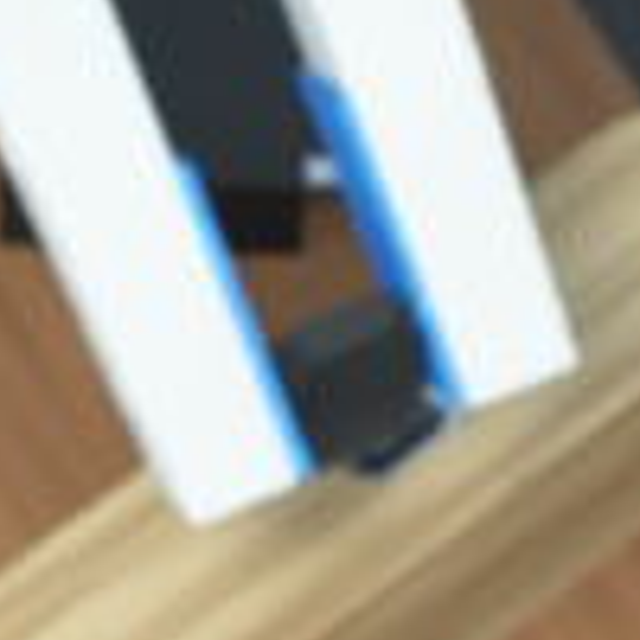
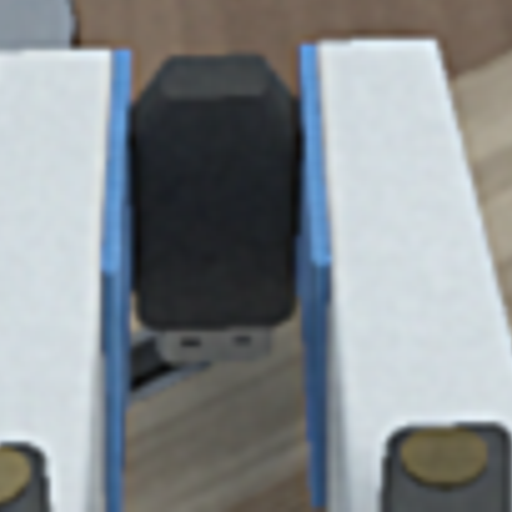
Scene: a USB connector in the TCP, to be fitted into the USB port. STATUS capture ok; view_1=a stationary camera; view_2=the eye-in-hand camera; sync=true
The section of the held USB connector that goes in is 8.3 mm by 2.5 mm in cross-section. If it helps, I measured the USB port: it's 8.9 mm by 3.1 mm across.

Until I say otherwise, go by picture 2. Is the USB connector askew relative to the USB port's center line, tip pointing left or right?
left

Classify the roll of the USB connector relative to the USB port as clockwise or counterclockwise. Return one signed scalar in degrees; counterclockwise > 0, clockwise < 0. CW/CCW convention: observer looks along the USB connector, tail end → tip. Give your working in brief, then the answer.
Across its tip, its midline runs from [159, 349] to [272, 345]
Matched to the USB port, that would run from [162, 367] to [268, 327]
So it's rolled about 20° clockwise
So: -20

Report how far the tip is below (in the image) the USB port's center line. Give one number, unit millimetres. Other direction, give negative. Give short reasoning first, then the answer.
Tip at [216, 347], USB port at [157, 356]
Gap along the axis ≈ 1.1 mm
Pushed straight in, it lands at [219, 349]
Its miss has a component of 5.9 px up in the image
Scale that way ≈ 14.46 px/mm
Offset = 5.9 / 14.46 = 0.4 mm
So: -0.4

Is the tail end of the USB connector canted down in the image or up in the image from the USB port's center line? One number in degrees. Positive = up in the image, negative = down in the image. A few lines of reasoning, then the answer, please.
Tip at [216, 347]
30 mm back along its center line: [215, 119]
If it were straight, that would be at [122, 276]
The difference has a component of 162.5 px up in the image
At about 15.99 px/mm, that's 162.5 / 15.99 = 10.2 mm
Its tail end leans asin(10.2 / 30) = 20° that way, so its tip points down in the image
So: 20
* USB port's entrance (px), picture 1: [400, 437]
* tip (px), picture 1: [346, 447]
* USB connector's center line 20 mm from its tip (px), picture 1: [346, 380]
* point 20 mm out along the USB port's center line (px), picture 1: [415, 278]
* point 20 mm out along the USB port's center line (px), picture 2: [92, 312]
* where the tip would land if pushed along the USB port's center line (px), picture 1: [346, 456]
